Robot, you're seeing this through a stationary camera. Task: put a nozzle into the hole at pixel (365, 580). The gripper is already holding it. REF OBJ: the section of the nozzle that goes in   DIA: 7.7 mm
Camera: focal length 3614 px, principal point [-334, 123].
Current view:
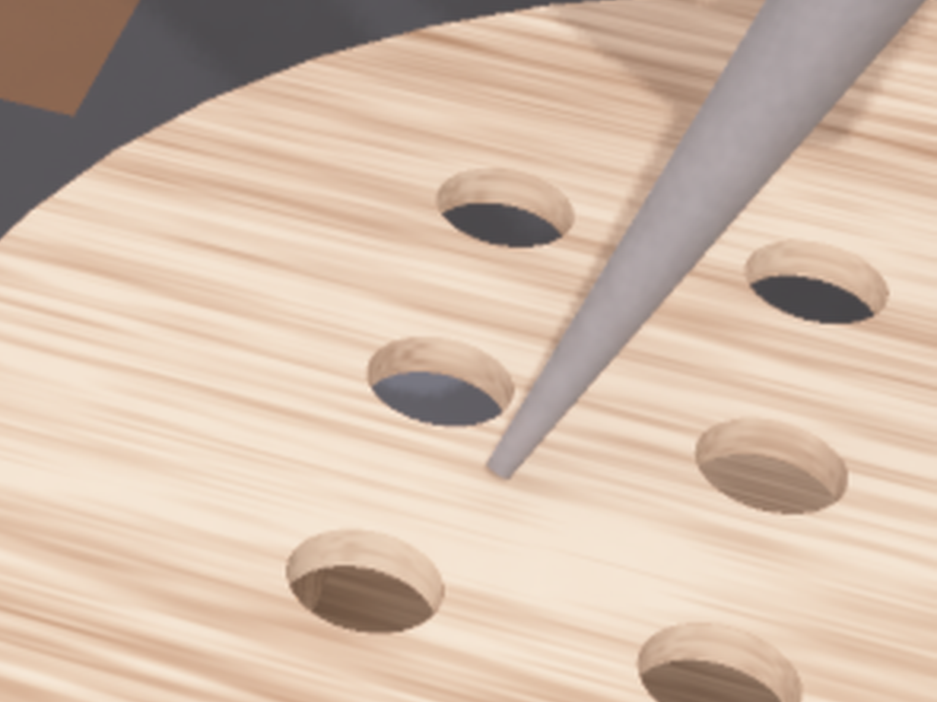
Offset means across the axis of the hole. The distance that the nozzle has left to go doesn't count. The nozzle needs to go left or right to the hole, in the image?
Left

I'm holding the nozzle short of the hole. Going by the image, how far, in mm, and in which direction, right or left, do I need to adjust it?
5.9 mm, left

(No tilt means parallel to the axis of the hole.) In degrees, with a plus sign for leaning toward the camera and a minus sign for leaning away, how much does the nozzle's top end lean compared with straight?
-23°

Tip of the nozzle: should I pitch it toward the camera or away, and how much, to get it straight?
Away, 23°

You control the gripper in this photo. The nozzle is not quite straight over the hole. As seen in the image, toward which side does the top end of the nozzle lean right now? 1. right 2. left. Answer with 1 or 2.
1

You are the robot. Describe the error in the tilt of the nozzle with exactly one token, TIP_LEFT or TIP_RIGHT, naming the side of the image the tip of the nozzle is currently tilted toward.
TIP_LEFT

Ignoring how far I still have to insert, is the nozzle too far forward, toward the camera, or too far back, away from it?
It's too far back.
